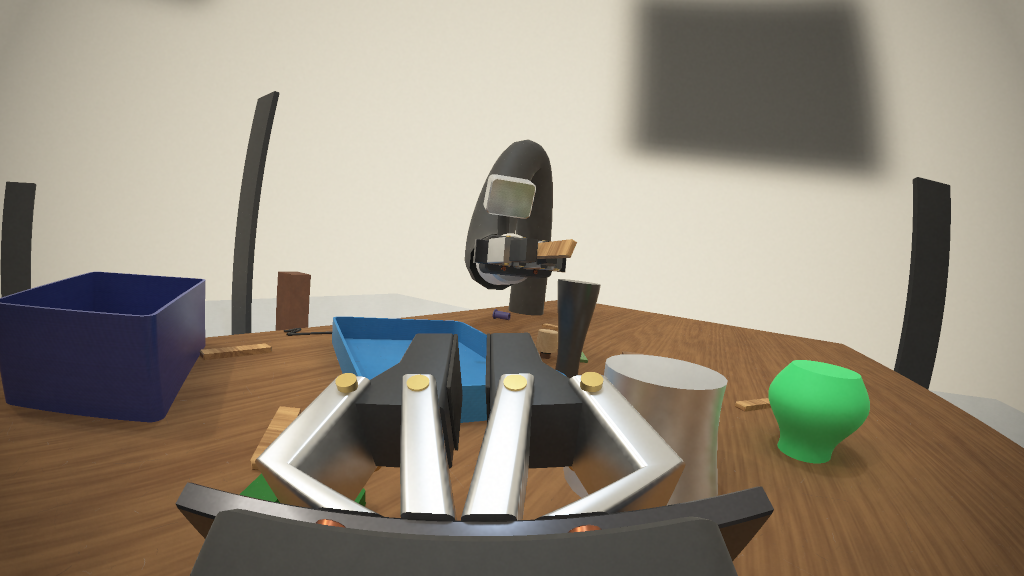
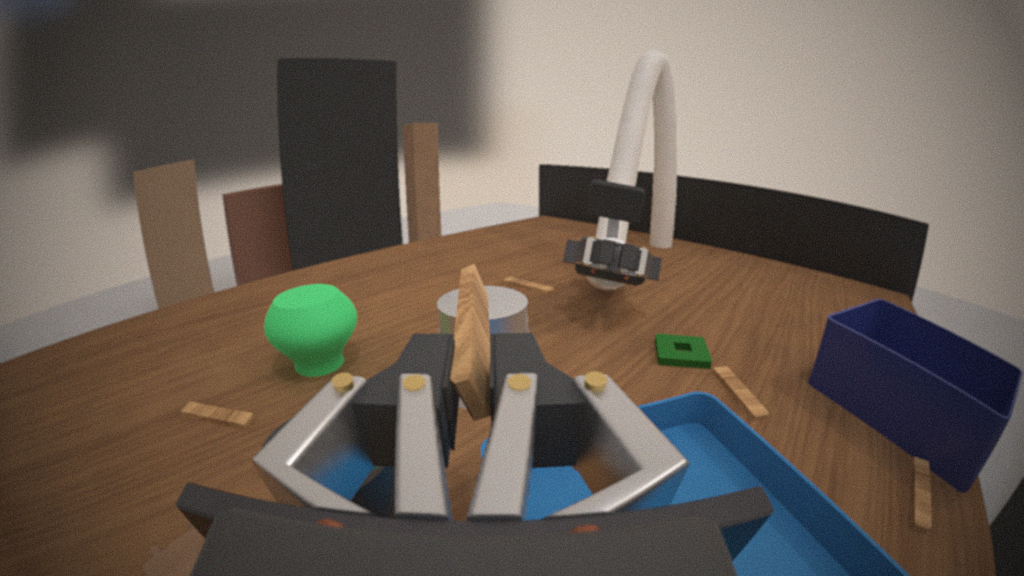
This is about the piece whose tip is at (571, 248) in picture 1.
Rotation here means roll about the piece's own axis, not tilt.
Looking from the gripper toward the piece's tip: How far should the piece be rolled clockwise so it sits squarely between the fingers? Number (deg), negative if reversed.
20.0
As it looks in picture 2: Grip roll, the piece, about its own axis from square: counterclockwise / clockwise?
Counterclockwise
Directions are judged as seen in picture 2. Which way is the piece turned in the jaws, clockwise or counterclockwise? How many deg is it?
20.0° counterclockwise
